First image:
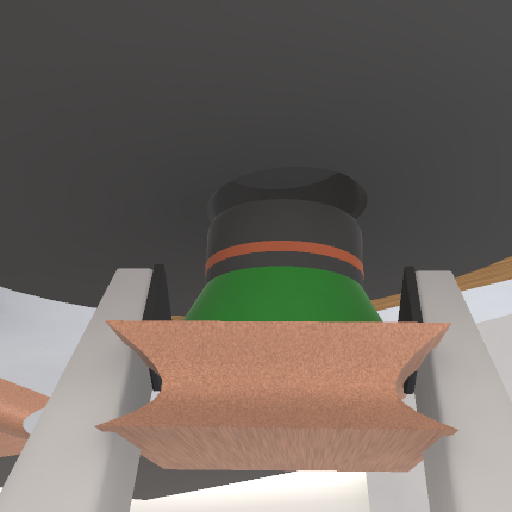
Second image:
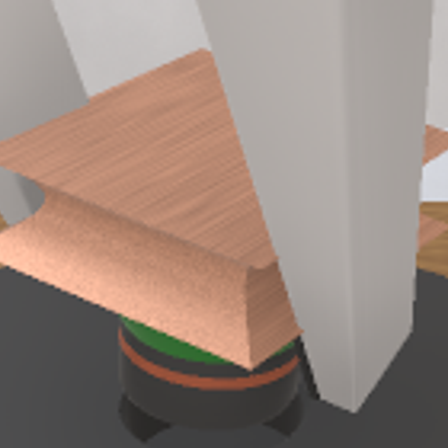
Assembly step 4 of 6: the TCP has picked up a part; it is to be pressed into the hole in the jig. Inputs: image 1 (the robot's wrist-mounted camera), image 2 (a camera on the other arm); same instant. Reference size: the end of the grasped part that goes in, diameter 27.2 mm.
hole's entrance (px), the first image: (287, 208)
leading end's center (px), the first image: (285, 229)
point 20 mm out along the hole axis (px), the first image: (295, 310)
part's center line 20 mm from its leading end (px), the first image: (283, 339)
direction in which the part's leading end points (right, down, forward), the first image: [0.01, -0.93, 0.37]
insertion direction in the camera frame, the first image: [-0.07, -0.90, 0.42]
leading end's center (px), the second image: (207, 382)
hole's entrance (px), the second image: (214, 404)
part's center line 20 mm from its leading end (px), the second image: (217, 265)
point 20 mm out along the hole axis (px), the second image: (210, 290)
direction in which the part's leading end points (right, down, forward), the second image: [-0.10, 0.81, 0.58]
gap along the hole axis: 5.6 mm
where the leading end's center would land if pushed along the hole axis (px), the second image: (209, 413)
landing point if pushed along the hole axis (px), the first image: (282, 201)

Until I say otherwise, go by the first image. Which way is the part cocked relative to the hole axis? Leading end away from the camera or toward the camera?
toward

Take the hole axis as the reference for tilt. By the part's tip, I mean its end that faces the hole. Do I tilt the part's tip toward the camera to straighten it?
No.

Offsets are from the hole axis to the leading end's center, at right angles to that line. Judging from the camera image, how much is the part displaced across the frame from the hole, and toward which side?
0.7 mm toward the left

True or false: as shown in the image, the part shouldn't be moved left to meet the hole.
True

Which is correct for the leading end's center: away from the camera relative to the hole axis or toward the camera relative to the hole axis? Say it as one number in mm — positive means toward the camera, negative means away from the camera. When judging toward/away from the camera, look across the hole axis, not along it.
2.6

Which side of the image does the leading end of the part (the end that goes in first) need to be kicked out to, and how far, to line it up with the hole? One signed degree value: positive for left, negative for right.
5°

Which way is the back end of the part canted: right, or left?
It's canted left.

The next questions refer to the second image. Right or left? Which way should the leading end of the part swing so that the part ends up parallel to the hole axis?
right

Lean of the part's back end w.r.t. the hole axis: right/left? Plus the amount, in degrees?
right, 6°
